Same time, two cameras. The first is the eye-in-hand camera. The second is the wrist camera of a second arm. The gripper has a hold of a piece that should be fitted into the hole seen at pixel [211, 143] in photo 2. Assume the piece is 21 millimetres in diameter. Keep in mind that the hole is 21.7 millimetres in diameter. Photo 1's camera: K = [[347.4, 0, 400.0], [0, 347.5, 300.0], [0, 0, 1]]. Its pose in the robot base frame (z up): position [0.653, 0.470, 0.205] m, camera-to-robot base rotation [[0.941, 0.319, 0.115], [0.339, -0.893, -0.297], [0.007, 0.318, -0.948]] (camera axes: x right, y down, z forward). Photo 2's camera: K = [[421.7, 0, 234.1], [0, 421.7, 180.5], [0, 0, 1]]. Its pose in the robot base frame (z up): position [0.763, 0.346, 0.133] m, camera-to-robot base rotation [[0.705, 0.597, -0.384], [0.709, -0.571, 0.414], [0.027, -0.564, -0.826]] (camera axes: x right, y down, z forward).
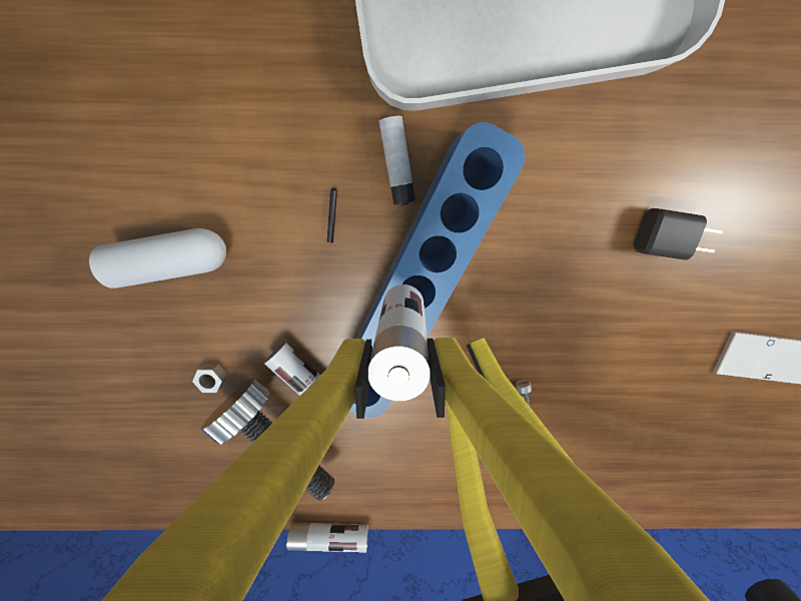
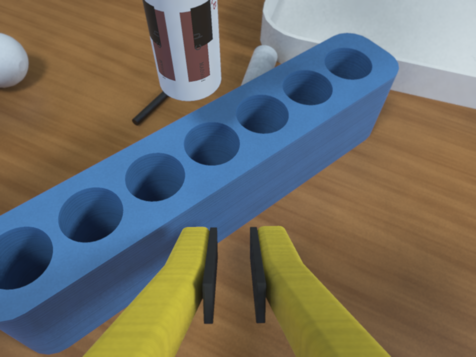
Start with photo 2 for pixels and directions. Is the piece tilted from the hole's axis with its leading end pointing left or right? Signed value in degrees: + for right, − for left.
2
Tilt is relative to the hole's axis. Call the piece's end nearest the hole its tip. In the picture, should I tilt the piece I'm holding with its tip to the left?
Yes
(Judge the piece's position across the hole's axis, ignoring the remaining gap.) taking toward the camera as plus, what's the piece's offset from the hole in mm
-6.6 mm
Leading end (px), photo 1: [403, 303]
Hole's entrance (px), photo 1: [417, 292]
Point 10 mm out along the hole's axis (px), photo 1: [418, 298]
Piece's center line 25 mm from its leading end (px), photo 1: [402, 322]
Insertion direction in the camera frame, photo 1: [-0.01, -0.32, 0.95]
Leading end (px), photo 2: [190, 79]
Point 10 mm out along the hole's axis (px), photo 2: [211, 125]
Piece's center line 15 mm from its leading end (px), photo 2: [185, 43]
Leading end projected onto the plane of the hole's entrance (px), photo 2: [194, 130]
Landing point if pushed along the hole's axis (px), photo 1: [402, 288]
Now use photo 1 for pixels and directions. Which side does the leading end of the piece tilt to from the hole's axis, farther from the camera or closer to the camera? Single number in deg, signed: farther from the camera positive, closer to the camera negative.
-1
